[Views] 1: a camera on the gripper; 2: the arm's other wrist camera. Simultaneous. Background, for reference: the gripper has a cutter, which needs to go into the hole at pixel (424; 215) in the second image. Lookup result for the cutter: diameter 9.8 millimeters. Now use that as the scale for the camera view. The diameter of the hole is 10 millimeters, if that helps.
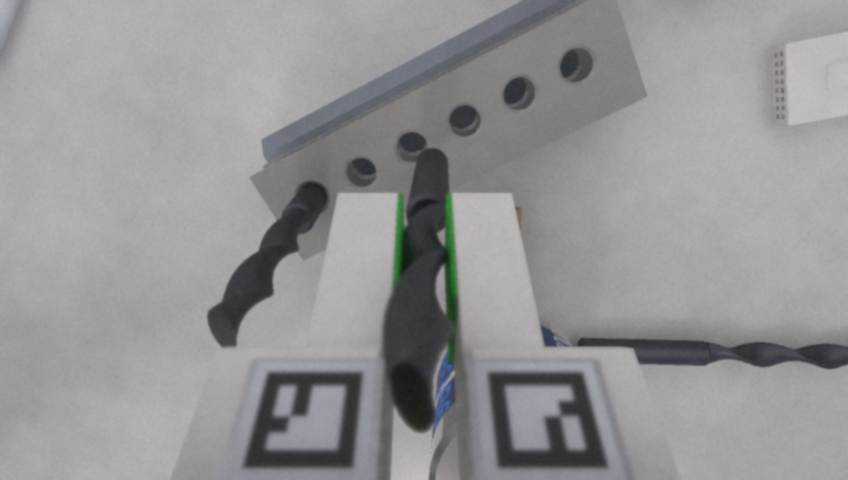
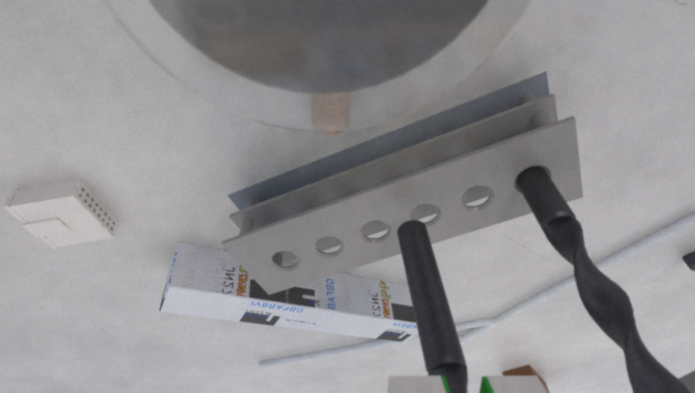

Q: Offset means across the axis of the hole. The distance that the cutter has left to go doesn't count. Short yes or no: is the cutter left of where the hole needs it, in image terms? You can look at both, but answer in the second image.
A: Yes
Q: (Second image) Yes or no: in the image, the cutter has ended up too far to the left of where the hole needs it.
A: Yes
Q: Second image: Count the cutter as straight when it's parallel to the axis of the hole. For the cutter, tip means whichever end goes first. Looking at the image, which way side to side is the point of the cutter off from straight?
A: Left
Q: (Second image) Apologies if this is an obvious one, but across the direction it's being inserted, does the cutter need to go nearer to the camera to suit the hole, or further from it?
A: further
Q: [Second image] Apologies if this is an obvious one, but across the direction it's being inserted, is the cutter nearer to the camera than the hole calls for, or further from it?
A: nearer
